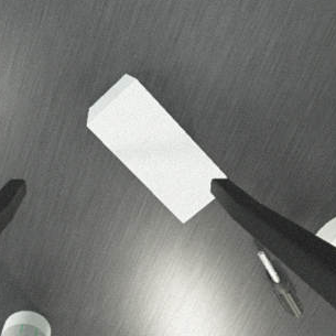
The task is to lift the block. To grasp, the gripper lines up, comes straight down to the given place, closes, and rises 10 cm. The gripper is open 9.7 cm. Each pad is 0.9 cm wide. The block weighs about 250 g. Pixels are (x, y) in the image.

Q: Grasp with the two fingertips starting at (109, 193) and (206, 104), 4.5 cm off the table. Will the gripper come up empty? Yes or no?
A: No
